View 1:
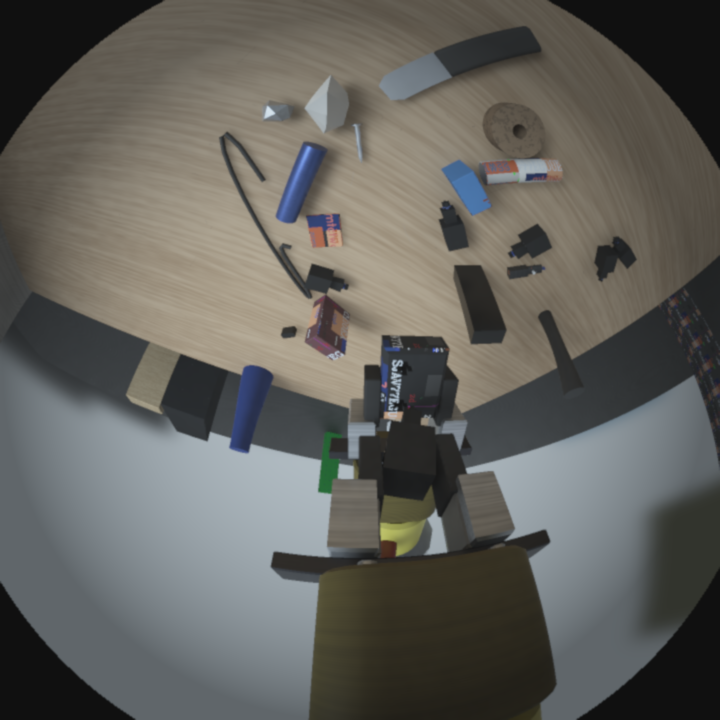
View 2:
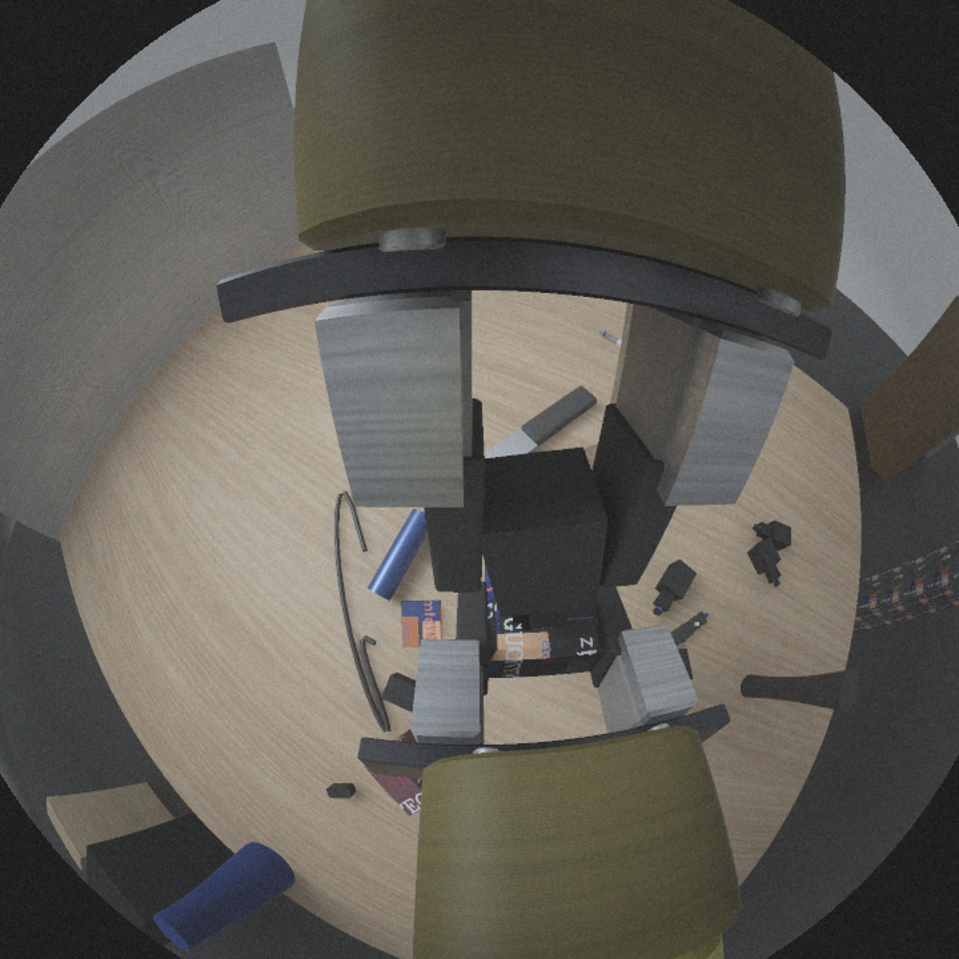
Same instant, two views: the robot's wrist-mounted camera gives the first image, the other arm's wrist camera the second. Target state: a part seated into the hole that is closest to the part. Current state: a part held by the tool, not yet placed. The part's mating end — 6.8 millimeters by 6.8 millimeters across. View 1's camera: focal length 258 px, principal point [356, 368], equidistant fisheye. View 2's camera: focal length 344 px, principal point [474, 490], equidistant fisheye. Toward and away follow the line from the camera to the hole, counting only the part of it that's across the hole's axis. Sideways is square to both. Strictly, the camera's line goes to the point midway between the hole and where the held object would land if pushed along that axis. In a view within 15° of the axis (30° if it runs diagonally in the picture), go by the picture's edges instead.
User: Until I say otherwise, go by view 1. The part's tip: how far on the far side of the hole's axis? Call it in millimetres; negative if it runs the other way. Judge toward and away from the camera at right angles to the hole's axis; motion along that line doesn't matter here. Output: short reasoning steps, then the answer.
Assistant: View 1: tip at [411, 410], hole at [400, 405]
View 2: tip at [547, 617], hole at [526, 618]
Let g be the gap along the axis, d the offset away from view 1's camera, and s the offset to the right in view 1
s ≈ 4.6 mm
In view 1 it looks 3.7 mm out along the axis: 0.64 g + 0.76 d - 0.02 s = 3.7
In view 2 it looks 1.6 mm out along the axis: 0.51 g - 0.72 d + 0.46 s = 1.6
Solving: g = 2.8 mm, d = 2.7 mm
Answer: 2.7
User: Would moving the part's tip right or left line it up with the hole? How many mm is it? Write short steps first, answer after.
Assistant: Tip at [411, 410], hole at [400, 405]
Gap along the axis ≈ 2.7 mm
Pushed straight in, it lands at [410, 407]
Its miss has a component of 8.9 px right
Scale that way ≈ 1.95 px/mm
Offset = 8.9 / 1.95 = 4.6 mm
Answer: left, 4.6 mm
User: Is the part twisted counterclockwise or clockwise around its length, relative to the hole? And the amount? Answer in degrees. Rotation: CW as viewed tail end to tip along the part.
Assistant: clockwise, 3 degrees
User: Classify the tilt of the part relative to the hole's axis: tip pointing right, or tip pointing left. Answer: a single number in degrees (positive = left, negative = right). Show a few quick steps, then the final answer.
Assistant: Tip at [411, 410]
30 mm back along its center line: [407, 456]
If it were straight, that would be at [421, 456]
The difference has a component of 13.6 px left
At about 2.39 px/mm, that's 13.6 / 2.39 = 5.7 mm
Its tail end leans asin(5.7 / 30) = 11° that way, so its tip points right
Answer: -11
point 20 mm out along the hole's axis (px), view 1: [406, 433]
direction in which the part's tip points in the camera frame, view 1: [0.21, -0.52, 0.83]
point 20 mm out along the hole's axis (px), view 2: [536, 574]
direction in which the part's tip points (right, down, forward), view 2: [0.19, 0.75, 0.63]
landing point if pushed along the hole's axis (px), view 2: [545, 622]
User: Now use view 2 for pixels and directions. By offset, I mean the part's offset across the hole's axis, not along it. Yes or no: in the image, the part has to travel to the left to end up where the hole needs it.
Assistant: Yes
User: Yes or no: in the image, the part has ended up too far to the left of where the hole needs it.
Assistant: No
